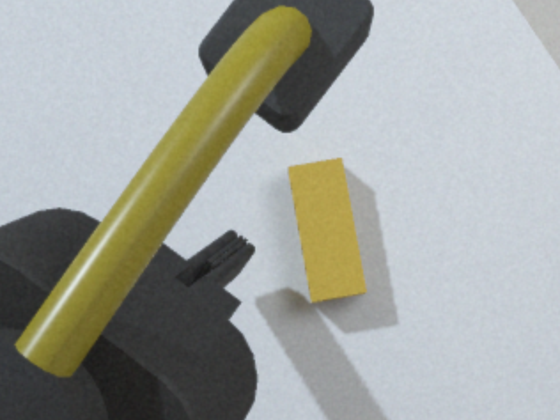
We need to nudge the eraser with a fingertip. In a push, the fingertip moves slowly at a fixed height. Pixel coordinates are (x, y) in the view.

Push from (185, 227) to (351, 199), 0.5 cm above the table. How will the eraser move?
It slides, and turns clockwise by about 50° (seen from above).
